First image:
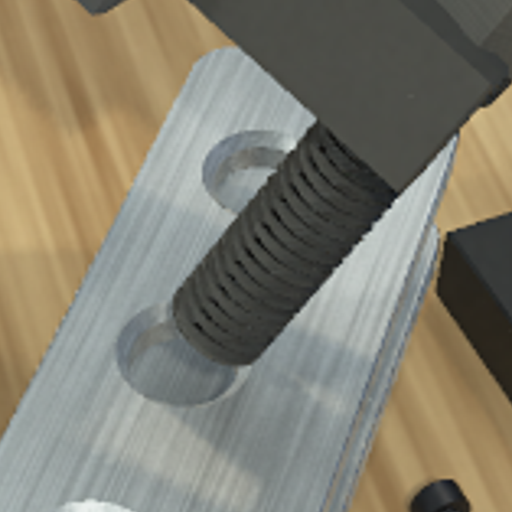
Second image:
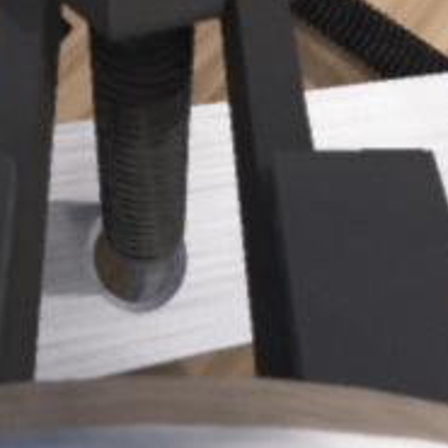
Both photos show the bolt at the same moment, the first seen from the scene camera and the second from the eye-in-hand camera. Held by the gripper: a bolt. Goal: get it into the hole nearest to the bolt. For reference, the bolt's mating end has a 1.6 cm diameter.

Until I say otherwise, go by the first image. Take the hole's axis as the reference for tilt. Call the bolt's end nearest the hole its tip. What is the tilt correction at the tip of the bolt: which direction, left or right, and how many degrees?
Right, 27.0°

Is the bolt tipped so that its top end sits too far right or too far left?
right

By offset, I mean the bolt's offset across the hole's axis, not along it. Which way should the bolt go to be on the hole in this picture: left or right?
left

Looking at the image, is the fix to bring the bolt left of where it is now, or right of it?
The fix is to bring it left.

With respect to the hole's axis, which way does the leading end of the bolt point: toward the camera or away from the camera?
toward

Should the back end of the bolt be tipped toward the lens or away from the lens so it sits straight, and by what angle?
Toward the lens, 5.9°

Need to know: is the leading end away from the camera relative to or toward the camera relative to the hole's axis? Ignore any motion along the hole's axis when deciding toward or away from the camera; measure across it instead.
toward

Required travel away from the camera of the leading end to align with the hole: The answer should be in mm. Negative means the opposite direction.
+1
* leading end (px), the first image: (216, 326)
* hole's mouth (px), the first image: (184, 353)
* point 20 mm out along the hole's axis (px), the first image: (192, 262)
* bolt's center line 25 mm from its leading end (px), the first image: (307, 217)
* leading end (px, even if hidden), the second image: (143, 226)
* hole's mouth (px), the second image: (137, 255)
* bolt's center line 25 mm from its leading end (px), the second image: (142, 147)
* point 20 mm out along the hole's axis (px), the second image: (171, 241)
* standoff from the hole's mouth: 8 mm
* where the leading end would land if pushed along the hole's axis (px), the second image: (131, 232)
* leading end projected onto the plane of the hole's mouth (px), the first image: (213, 359)
